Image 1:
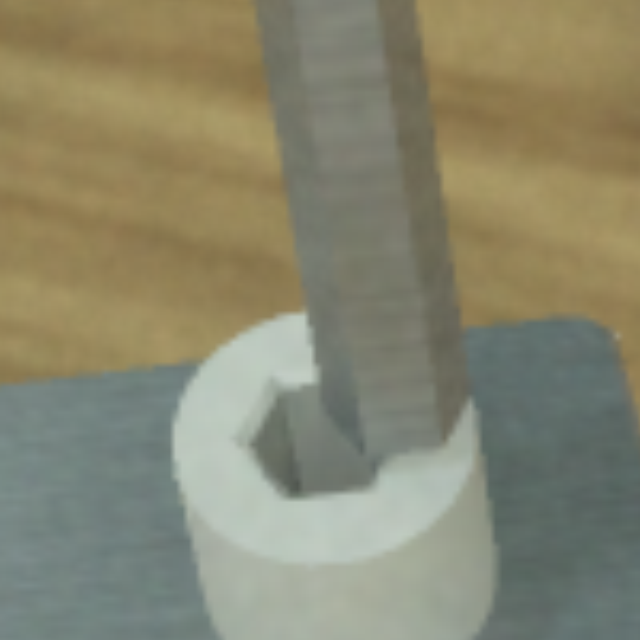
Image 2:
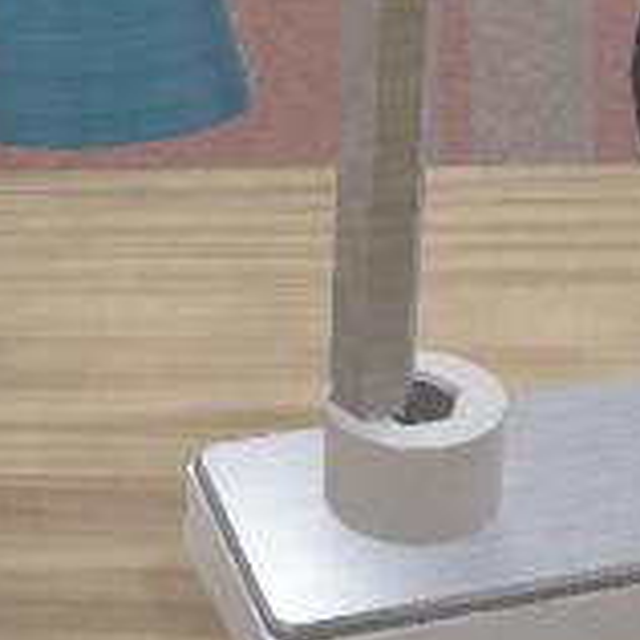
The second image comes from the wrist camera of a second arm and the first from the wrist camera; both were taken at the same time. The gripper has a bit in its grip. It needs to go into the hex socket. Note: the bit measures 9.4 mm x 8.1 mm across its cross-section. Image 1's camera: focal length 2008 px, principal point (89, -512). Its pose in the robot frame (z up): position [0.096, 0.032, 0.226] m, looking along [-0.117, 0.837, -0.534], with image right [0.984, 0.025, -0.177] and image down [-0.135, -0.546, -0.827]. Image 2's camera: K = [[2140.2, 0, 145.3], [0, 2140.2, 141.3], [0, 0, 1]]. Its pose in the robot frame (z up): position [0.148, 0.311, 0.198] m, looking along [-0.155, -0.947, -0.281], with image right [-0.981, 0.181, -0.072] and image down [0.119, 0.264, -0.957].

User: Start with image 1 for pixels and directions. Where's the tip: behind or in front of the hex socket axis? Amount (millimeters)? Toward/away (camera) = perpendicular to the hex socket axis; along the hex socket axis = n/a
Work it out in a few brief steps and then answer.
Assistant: Image 1: tip at (398, 410), hex socket at (322, 428)
Image 2: tip at (371, 398), hex socket at (414, 397)
Let g be the gap along the axis, d the offset away from image 1's camera, and s the offset to the right in image 1
s ≈ 4.9 mm
In image 1 it looks 0.3 mm out along the axis: 0.66 g + 0.75 d - 0.02 s = 0.3
In image 2 it looks -0.3 mm out along the axis: 0.84 g - 0.5 d - 0.2 s = -0.3
Solving: g = 0.7 mm, d = -0.1 mm
=> 0.1 mm in front
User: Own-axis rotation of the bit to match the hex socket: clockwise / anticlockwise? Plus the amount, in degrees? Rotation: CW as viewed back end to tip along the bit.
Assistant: 0 degrees
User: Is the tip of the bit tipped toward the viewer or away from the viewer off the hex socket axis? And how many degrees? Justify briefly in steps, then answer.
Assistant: If it were straight, the bit would be seen about 42° from end-on
It's seen about 47° from end-on
Its back end leans 47 - 42 = 5° away from the viewer, so its tip points toward the viewer
=> 5 degrees toward
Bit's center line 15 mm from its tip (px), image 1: (367, 213)
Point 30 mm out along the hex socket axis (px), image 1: (254, 51)
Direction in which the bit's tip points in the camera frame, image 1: [0.17, 0.94, 0.30]
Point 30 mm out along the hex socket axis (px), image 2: (420, 144)
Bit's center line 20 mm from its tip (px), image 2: (378, 241)
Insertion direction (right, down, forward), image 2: [0.03, 0.90, 0.43]
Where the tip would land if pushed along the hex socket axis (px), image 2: (370, 404)
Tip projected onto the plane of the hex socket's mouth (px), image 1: (399, 419)
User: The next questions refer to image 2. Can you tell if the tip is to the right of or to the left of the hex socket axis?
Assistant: Left
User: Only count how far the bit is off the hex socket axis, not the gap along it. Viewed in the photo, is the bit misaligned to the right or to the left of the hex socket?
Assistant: Left
